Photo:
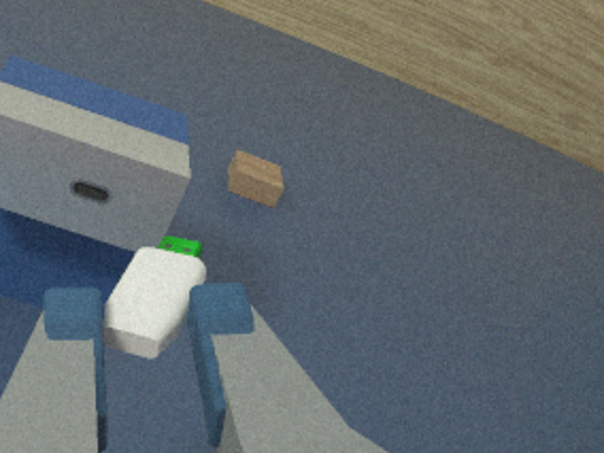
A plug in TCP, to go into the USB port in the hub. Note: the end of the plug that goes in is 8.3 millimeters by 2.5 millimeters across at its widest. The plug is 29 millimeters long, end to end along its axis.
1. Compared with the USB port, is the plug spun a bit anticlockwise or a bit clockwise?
anticlockwise
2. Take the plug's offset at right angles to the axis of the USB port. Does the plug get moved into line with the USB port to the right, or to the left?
left
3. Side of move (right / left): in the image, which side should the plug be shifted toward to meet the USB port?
Left
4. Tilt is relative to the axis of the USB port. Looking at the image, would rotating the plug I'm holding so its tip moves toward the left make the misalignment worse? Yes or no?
No
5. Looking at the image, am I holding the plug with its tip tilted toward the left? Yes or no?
No
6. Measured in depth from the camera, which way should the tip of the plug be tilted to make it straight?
Away from the camera
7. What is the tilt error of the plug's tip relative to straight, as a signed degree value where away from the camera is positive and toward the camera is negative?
-6°
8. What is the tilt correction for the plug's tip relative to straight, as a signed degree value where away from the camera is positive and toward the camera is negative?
+6°
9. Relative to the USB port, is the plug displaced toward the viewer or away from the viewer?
Toward the viewer
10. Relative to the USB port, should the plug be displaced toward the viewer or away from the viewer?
Away from the viewer
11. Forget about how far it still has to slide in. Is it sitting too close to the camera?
Yes
